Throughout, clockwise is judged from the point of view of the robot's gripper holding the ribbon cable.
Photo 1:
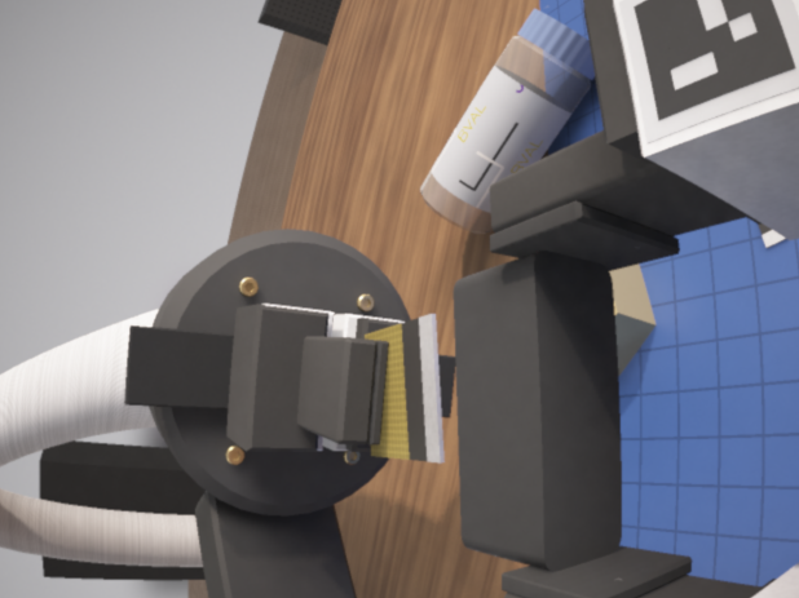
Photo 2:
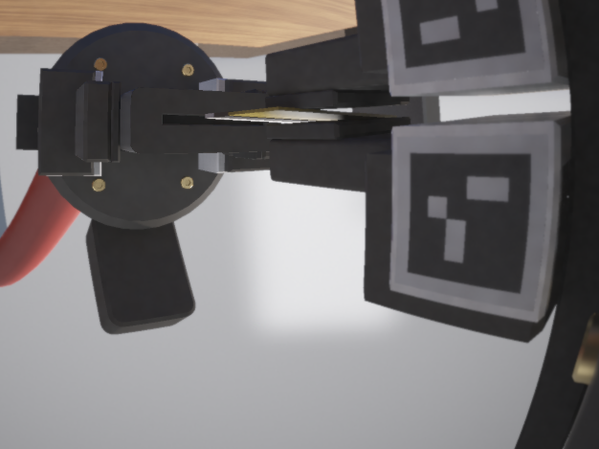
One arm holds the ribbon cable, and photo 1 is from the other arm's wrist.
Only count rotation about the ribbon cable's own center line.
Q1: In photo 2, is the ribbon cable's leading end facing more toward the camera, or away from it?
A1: away
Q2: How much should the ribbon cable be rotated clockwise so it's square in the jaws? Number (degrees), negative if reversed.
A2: -5
